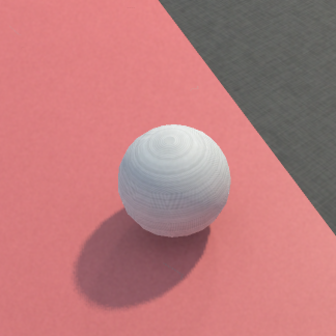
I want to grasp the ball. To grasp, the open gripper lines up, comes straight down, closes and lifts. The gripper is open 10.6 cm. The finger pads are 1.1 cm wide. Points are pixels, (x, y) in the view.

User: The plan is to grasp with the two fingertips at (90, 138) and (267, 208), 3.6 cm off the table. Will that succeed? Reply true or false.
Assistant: true
